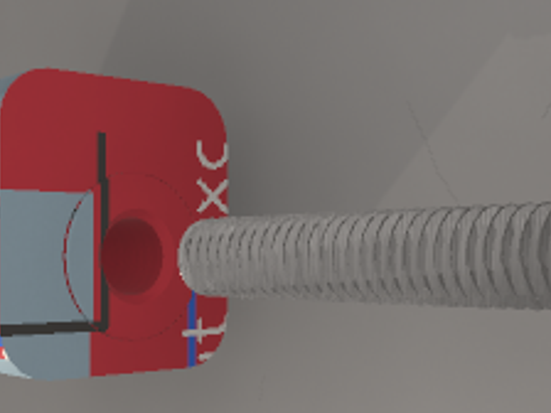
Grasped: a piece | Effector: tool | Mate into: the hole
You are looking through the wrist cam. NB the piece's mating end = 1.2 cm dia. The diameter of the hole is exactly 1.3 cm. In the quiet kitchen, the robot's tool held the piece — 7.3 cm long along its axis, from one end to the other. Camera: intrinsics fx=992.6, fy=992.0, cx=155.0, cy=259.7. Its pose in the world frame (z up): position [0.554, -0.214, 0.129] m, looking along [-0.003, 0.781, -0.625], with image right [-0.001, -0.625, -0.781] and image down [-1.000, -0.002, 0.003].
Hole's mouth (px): (138, 256)
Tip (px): (205, 257)
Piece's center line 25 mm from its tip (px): (331, 257)
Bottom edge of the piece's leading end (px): (205, 295)
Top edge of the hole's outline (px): (138, 217)
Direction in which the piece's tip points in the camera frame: [-0.62, 0.00, 0.78]
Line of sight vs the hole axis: 38°
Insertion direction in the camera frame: [-0.62, 0.00, 0.78]
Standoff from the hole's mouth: 16.9 mm
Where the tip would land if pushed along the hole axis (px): (137, 257)
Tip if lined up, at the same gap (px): (206, 256)
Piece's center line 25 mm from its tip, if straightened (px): (331, 257)
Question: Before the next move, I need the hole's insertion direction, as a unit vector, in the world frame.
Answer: [0.00, 1.00, 0.00]
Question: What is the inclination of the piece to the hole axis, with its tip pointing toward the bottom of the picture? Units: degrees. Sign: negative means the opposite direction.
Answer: 0
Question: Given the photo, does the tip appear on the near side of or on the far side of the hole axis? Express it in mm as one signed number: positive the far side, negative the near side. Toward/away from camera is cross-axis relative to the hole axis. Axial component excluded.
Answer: -0.1
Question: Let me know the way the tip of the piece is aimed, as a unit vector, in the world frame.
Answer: [0.00, 1.00, 0.00]
